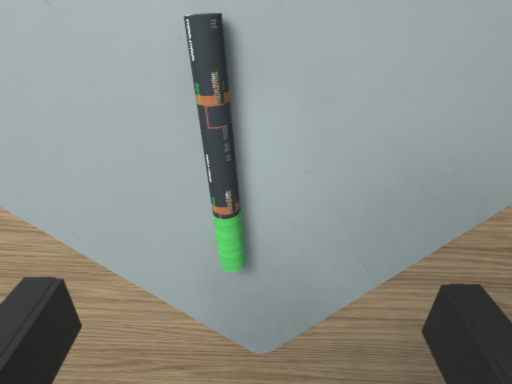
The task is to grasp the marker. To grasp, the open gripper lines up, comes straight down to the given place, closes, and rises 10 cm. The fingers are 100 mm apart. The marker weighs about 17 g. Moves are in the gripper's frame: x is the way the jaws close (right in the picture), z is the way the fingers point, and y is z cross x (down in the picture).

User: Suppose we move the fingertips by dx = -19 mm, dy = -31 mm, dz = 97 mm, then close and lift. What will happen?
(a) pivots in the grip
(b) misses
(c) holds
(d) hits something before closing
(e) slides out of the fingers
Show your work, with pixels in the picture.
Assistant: Open fingertips: (112, 96) and (319, 100)
Their height above the table: 5 mm
Way in: clear.
The fingers overlap it by 11 mm from their tips.
Width at the pads: 16 mm
Once gripped, the pads press on it head-on.
Weight: about 17 g
Center of mass: (221, 165), 34 mm horizontally from the middle of where it's gripped
The pads can hold that.
Answer: c

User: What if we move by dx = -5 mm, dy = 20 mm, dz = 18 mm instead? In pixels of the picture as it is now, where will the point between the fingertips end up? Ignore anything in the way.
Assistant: (237, 302)
